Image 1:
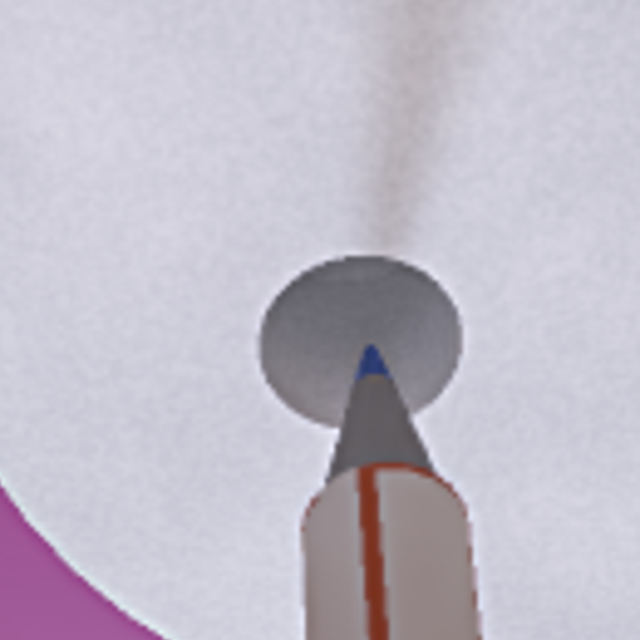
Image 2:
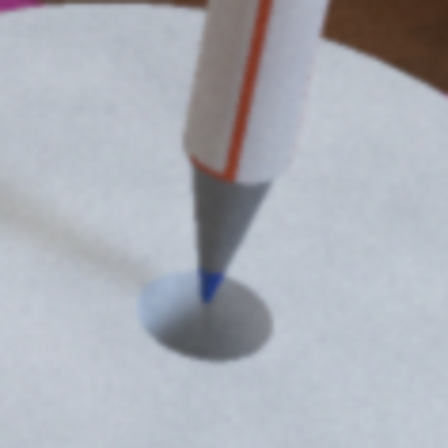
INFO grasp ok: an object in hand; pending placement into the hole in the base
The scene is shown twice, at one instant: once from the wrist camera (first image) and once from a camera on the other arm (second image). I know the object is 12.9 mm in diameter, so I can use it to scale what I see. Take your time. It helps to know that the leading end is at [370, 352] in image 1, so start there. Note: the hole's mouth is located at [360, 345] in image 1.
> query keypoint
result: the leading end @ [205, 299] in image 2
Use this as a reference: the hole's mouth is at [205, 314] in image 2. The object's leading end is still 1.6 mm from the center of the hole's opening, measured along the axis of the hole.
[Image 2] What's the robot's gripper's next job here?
It's lined up and straight, so push it straight in.
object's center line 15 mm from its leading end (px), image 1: [380, 469]
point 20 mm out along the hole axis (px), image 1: [372, 503]
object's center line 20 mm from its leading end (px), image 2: [233, 166]
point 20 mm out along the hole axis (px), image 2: [232, 182]
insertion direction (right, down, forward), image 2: [-0.15, 0.84, 0.52]
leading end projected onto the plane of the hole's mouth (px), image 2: [203, 309]
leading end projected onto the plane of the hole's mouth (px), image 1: [369, 340]
